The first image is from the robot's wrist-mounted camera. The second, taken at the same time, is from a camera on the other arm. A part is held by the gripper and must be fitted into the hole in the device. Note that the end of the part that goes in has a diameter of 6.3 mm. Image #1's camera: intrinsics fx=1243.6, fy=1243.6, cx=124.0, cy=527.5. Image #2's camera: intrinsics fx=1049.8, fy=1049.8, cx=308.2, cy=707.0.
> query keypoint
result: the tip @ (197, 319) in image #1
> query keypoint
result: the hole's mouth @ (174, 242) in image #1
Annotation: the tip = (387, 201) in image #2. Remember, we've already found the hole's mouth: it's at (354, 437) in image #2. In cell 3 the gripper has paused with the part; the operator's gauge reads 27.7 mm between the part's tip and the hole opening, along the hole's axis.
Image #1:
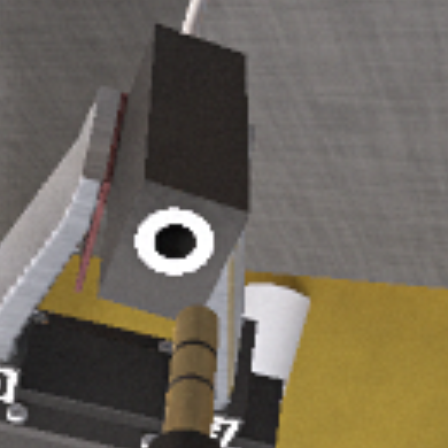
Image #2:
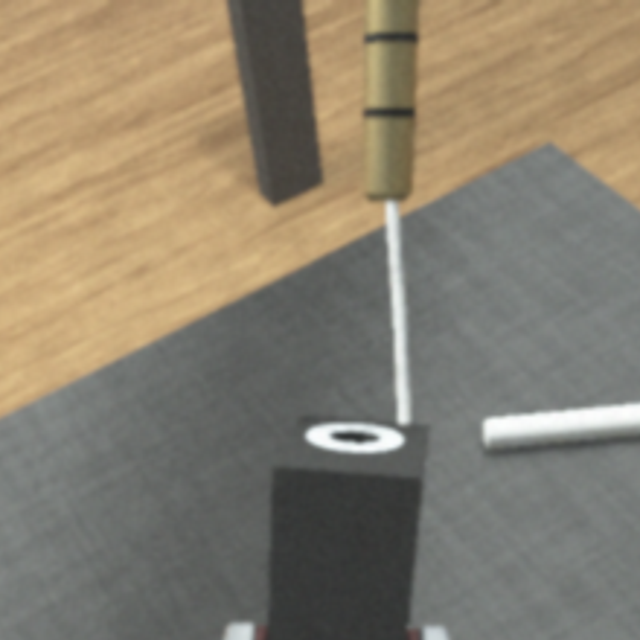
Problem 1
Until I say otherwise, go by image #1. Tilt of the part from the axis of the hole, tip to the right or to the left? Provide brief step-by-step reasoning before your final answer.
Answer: Tip at (197, 319)
20 mm back along its center line: (189, 409)
If it were straight, that would be at (196, 413)
The difference has a component of 6.3 px to the left
At about 7.48 px/mm, that's 6.3 / 7.48 = 0.8 mm
Its back end leans asin(0.8 / 20) = 2° that way, so its tip points to the right
Answer: right
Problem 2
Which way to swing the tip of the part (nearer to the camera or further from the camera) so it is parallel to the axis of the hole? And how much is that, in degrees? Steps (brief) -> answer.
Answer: If it were straight, the part would be seen about 39° from end-on
It's seen about 37° from end-on
Its back end leans 39 - 37 = 2° nearer to the camera, so its tip points further from the camera
Answer: nearer, 2 degrees
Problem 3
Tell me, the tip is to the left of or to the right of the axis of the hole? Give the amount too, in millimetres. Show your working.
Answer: Tip at (197, 319), hole at (174, 242)
Gap along the axis ≈ 27.7 mm
Pushed straight in, it lands at (200, 209)
Its miss has a component of 24.2 px to the right
Scale that way ≈ 6.2 px/mm
Offset = 24.2 / 6.2 = 3.9 mm
Answer: right, 3.9 mm
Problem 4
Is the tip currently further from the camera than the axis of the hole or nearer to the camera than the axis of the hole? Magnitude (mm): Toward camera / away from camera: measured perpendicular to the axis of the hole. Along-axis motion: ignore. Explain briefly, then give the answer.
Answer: Image #1: tip at (197, 319), hole at (174, 242)
Image #2: tip at (387, 201), hole at (354, 437)
Let g be the gap along the axis, d the offset away from image #1's camera, and s the offset to the right in image #1
s ≈ 3.9 mm
In image #1 it looks 10.8 mm out along the axis: 0.58 g + 0.82 d - 0.01 s = 10.8
In image #2 it looks 28.6 mm out along the axis: 0.97 g - 0.25 d + 0.07 s = 28.6
Solving: g = 27.6 mm, d = -6.3 mm
Answer: nearer, 6.3 mm
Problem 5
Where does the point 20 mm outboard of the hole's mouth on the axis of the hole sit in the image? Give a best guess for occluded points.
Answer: (171, 319)
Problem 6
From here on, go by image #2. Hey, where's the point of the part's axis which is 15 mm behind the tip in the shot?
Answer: (390, 59)
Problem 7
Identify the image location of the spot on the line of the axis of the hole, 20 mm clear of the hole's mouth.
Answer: (365, 274)
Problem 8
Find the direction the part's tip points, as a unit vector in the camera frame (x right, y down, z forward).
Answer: [0.01, 0.88, 0.47]
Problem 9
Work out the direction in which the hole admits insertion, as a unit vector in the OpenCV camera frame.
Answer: [-0.04, 0.87, 0.49]
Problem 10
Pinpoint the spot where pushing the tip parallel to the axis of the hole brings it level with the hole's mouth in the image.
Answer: (371, 424)
